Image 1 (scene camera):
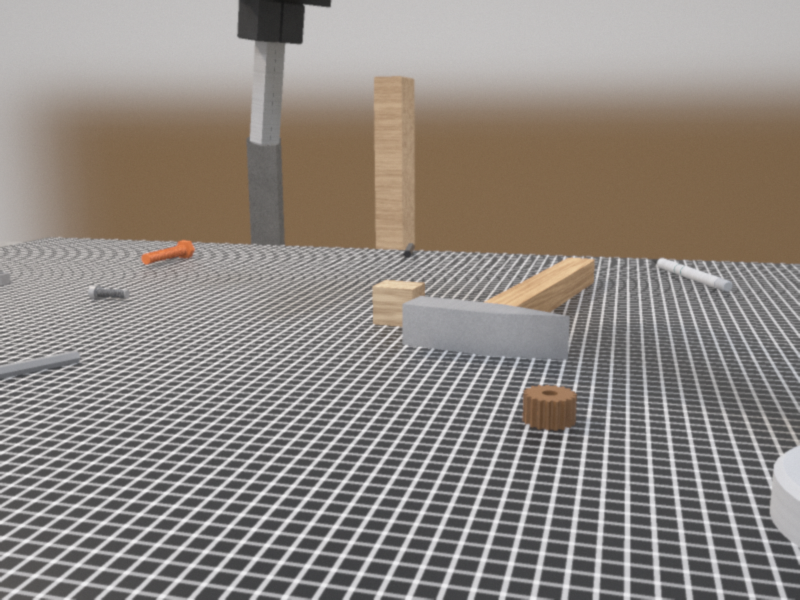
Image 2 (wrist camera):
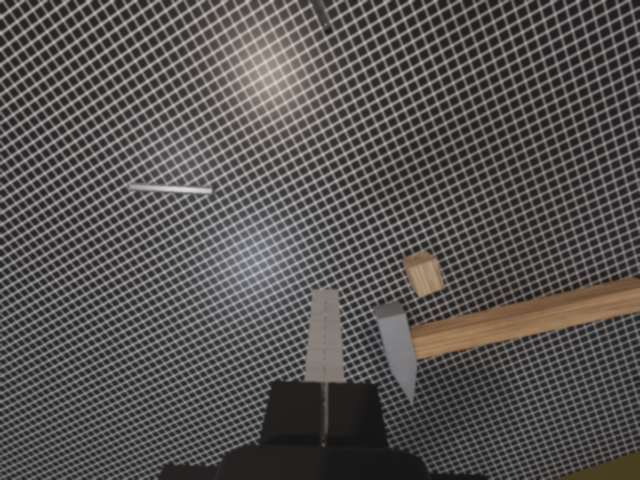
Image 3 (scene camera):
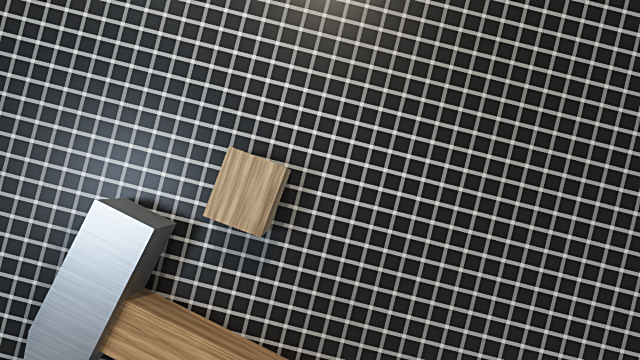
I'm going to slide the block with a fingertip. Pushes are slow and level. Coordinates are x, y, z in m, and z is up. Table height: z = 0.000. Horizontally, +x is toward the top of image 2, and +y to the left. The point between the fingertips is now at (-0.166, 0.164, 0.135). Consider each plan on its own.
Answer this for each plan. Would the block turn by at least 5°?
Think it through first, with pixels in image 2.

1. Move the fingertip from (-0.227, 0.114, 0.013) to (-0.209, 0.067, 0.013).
Center of mass: (422, 273)
Path: (372, 300) to (417, 284)
Looking along the push, its line passes 0.011 m right of the center of mass.
Pushing on the right turns it counterclockwise.
Answer: Yes.

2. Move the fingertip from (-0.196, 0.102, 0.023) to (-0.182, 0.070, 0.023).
Center of mass: (422, 273)
Path: (387, 276) to (420, 263)
Looking along the push, its line passes 0.014 m left of the center of mass.
Pushing on the left turns it clockwise.
Answer: Yes.

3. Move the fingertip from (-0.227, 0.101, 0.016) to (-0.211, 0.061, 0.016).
Center of mass: (422, 273)
Path: (385, 301) to (424, 288)
Looking along the push, its line passes 0.016 m right of the center of mass.
Pushing on the right turns it counterclockwise.
Answer: Yes.
